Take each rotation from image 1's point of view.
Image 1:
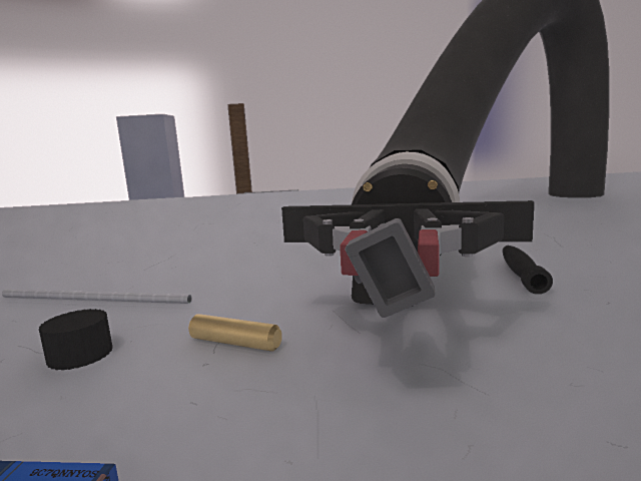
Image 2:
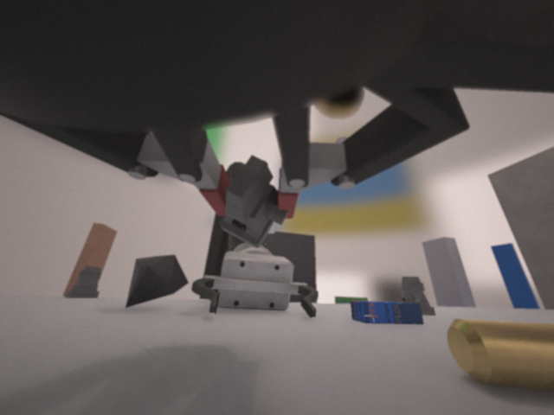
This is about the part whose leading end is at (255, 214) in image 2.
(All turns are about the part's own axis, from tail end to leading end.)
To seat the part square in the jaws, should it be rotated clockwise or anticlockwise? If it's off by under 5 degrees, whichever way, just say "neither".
Clockwise
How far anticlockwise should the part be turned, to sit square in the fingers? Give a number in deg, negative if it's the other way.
-26
